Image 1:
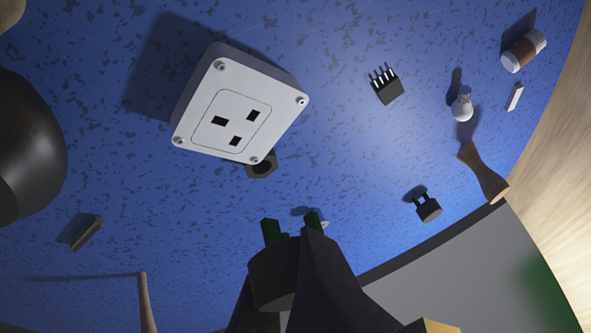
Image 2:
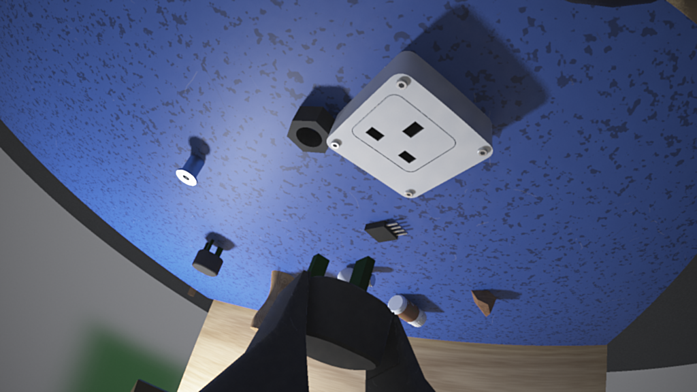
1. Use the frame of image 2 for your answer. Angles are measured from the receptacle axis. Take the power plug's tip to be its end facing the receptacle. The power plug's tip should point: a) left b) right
a
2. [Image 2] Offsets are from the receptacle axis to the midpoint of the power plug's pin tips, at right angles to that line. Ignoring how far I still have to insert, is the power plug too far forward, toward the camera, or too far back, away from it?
It's too far back.
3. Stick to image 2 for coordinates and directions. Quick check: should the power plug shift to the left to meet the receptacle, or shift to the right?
It should shift to the right.
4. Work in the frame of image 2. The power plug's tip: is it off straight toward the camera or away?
Away, by 5°.
